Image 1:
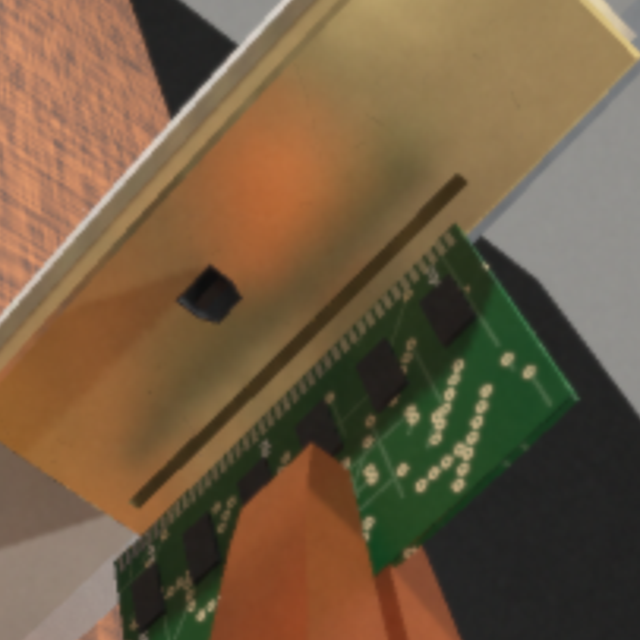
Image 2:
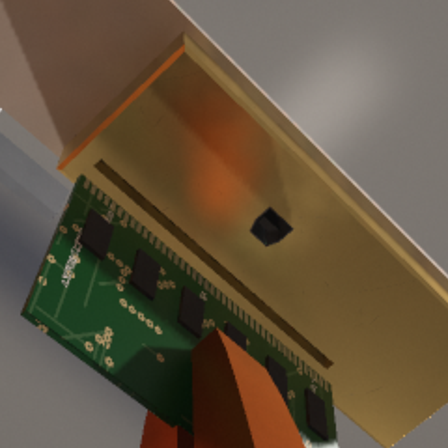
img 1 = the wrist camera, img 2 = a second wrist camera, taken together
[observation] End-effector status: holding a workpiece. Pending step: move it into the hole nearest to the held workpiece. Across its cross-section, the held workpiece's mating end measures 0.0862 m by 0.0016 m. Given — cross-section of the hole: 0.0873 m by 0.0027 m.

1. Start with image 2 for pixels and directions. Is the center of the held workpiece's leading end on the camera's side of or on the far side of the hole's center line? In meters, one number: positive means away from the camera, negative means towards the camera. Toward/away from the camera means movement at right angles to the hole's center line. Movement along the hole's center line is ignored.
-0.0033
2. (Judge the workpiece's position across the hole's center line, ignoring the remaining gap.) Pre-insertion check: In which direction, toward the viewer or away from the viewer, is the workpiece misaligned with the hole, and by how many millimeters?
Toward the viewer, 3.3 mm
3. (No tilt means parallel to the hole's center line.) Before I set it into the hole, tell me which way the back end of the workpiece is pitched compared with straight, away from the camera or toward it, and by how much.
Away from the camera by 7°
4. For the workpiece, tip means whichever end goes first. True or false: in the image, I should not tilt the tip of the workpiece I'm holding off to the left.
False
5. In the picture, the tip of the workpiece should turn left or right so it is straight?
left
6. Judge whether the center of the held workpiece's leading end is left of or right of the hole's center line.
left
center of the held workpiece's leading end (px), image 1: [275, 408]
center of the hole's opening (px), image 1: [287, 354]
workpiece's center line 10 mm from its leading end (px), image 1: [287, 446]
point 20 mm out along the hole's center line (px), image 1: [295, 416]
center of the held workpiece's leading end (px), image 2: [213, 288]
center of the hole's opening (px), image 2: [221, 271]
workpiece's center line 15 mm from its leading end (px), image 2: [209, 331]
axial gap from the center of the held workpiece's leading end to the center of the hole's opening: 0.0129 m
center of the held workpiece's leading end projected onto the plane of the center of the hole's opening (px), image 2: [210, 261]
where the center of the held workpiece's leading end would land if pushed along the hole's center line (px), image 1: [271, 369]
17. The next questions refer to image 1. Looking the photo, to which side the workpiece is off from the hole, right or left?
Left
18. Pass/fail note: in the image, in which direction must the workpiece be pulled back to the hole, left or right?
Right
